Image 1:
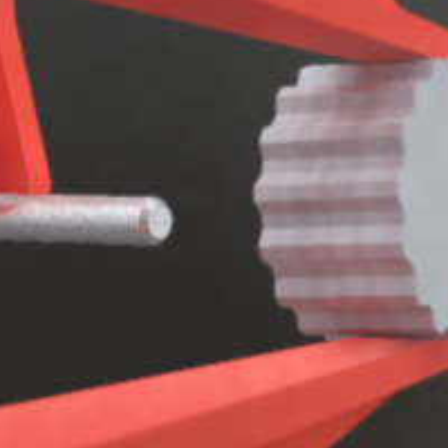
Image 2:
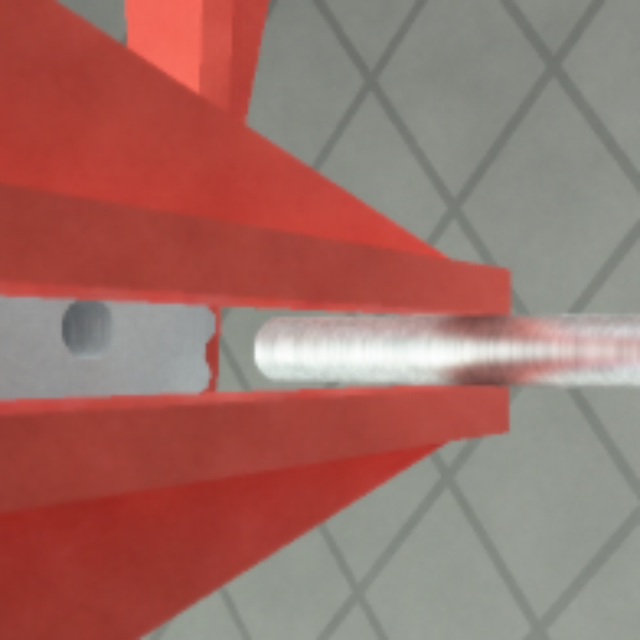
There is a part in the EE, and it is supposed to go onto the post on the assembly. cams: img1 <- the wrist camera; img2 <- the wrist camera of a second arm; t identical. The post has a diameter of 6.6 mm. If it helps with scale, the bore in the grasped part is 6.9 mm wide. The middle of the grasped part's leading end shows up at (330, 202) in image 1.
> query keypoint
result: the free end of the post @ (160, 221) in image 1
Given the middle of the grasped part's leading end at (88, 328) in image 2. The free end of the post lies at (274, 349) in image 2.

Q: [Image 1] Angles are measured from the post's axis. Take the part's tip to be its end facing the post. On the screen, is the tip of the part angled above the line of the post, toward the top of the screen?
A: No
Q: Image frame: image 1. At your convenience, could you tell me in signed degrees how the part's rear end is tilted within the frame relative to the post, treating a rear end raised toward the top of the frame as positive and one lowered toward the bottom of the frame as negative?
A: +3°
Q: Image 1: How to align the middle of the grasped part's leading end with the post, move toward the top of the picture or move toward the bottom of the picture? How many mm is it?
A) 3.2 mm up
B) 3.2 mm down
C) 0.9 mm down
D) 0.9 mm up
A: B
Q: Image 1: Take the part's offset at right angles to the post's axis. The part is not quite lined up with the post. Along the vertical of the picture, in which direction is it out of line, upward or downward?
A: Upward
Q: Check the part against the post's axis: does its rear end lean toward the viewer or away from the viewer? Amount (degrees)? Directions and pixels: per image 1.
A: away, 1°
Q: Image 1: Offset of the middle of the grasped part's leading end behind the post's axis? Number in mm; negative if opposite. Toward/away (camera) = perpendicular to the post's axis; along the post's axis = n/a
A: -2.3
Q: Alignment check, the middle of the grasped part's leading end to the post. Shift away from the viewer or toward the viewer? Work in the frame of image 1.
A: away
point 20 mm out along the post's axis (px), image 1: (289, 225)
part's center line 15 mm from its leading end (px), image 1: (438, 198)
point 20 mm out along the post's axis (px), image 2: (154, 348)
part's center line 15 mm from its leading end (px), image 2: (4, 331)
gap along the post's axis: 27.3 mm
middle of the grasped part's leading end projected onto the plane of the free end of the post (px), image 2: (248, 327)
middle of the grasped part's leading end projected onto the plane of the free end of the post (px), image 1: (150, 197)
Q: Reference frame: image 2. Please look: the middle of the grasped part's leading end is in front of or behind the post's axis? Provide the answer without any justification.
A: in front
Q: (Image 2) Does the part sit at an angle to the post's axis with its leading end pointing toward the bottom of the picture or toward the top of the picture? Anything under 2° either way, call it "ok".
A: ok
